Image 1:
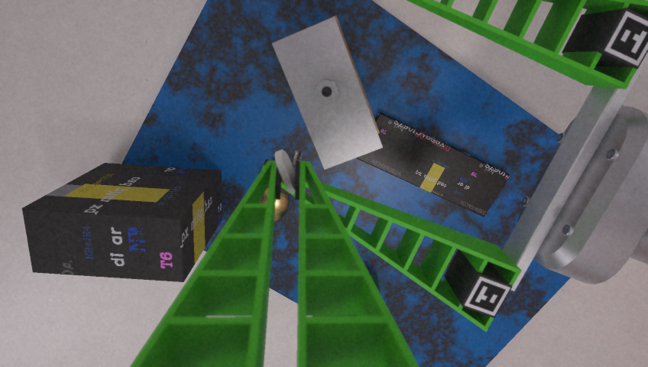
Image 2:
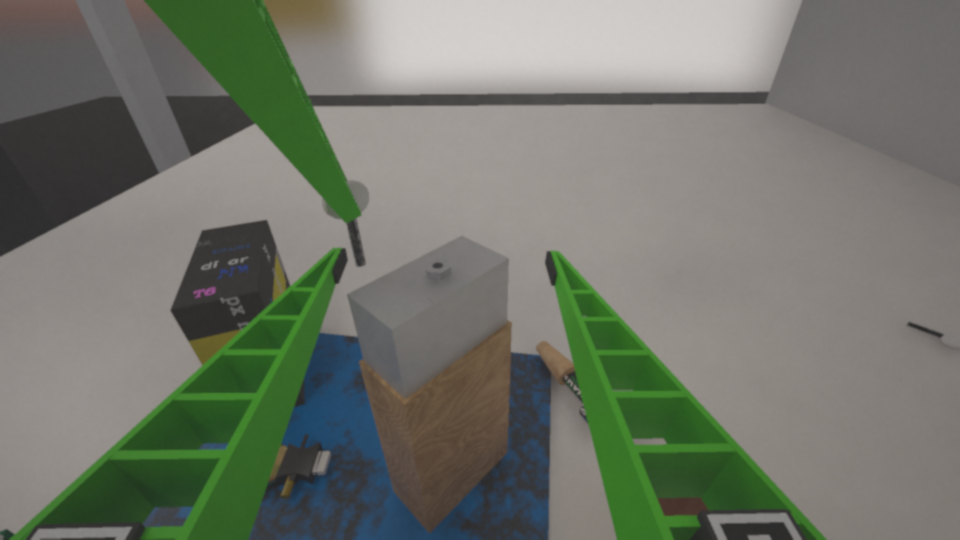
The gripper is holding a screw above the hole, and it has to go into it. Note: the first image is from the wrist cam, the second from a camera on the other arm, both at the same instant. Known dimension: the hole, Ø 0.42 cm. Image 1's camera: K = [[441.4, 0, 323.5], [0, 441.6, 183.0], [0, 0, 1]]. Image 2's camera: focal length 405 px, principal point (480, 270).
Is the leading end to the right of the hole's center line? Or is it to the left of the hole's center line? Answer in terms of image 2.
Left
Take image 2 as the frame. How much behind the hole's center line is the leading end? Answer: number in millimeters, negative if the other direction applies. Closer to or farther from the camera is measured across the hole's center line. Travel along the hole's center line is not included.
7
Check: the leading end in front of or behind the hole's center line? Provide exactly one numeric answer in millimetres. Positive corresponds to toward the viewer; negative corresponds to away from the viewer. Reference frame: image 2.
-7
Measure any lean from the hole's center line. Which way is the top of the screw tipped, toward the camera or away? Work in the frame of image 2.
away
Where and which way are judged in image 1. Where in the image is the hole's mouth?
(326, 91)
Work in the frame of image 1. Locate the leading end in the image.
(298, 154)
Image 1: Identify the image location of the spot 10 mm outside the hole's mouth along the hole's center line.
(326, 94)
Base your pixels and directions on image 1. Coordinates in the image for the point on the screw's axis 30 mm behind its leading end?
(285, 175)
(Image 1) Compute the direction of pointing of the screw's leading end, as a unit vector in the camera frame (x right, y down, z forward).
[0.09, -0.31, 0.95]
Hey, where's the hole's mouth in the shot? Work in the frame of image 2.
(437, 265)
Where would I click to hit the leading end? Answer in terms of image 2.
(360, 264)
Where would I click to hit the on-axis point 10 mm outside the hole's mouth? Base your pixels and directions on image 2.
(435, 242)
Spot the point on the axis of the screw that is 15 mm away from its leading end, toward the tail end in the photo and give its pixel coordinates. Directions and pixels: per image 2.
(352, 227)
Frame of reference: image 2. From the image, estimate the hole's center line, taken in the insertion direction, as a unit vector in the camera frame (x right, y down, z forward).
[0.02, 0.82, 0.57]
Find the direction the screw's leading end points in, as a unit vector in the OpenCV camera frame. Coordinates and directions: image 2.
[0.04, 0.86, 0.51]
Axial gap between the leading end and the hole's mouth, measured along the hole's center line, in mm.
1 mm
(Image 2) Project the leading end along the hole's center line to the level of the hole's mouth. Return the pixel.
(361, 266)
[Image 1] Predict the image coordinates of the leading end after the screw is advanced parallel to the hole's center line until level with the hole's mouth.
(298, 154)
